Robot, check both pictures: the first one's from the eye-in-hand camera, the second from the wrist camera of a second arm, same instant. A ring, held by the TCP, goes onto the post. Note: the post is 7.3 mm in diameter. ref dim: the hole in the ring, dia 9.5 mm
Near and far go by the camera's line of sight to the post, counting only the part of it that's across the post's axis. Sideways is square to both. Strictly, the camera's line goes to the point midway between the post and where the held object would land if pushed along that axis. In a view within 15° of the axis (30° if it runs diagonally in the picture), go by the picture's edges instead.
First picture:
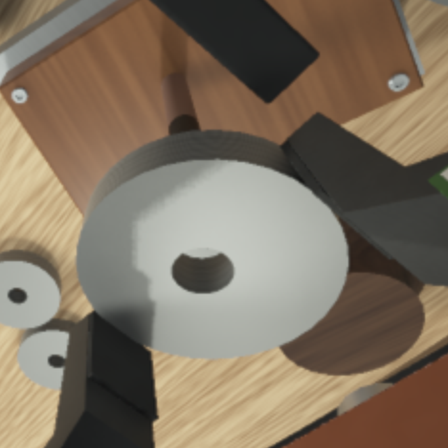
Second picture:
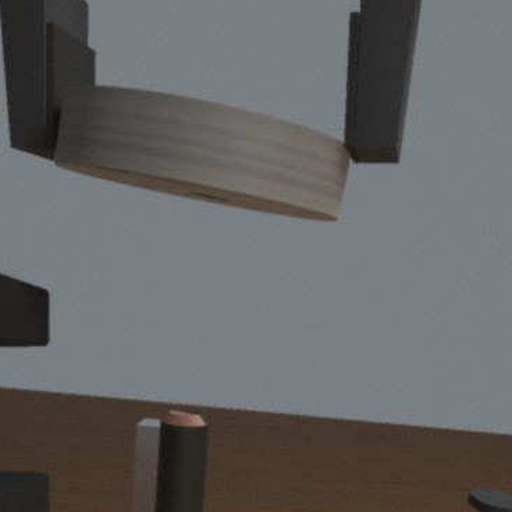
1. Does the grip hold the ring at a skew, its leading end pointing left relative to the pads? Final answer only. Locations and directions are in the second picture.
Yes
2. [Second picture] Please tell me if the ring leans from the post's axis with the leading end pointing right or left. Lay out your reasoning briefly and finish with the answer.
Leading end at x=198, y=194
10 mm back along its center line: x=211, y=122
If it were straight, that would be at x=203, y=121
The difference has a component of 8.0 px right
At about 7.19 px/mm, that's 8.0 / 7.19 = 1.1 mm
Its back end leans asin(1.1 / 10) = 6° that way, so its leading end points left
=> Left
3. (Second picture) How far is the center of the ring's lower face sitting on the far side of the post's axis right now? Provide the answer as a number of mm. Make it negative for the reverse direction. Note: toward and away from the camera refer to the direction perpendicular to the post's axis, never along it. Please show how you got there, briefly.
The second picture: leading end at x=198, y=194, post at x=185, y=412
The first picture: leading end at x=201, y=236, post at x=191, y=163
Let g be the gap along the axis, d the offset away from the second picture's camera, and s the offset to the right in the second picture
s ≈ -0.2 mm
In the second picture it looks 30.9 mm out along the axis: 0.98 g + 0.19 d = 30.9
In the first picture it looks -1.1 mm across the axis (right is positive): 0.76 d - 0.65 s = -1.1
Solving: g = 31.8 mm, d = -1.6 mm
=> -1.6
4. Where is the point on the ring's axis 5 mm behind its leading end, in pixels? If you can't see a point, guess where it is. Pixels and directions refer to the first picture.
x=201, y=253
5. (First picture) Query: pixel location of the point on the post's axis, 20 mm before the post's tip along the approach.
x=201, y=207
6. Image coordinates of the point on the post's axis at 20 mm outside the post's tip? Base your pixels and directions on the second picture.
x=194, y=277
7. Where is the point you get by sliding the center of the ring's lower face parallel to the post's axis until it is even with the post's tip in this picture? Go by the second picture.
x=184, y=414
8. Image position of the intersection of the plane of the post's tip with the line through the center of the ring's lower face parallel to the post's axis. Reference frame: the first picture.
x=185, y=160
